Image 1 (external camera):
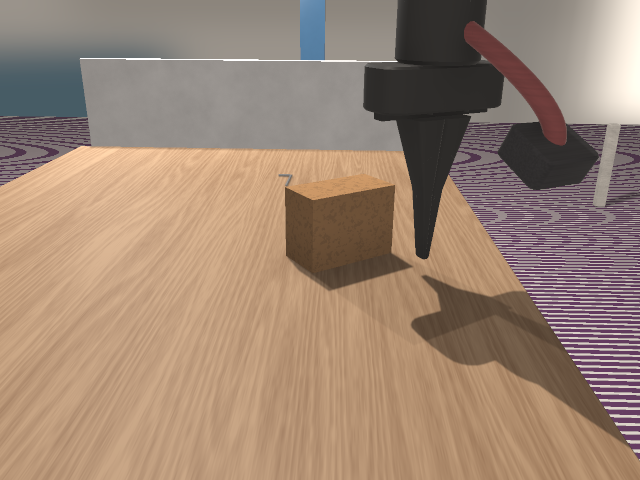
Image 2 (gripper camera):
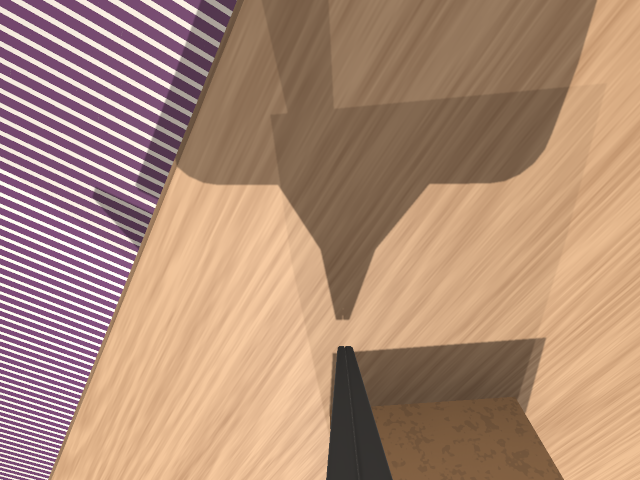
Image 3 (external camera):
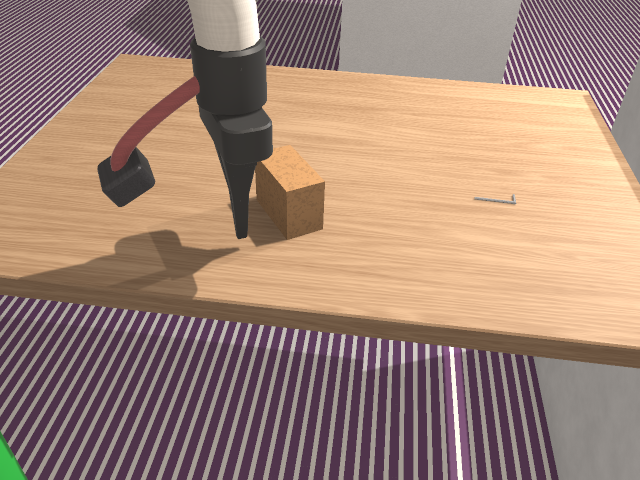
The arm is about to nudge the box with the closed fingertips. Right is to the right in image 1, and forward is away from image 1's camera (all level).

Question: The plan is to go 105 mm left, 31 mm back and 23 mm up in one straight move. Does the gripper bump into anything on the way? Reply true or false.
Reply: false
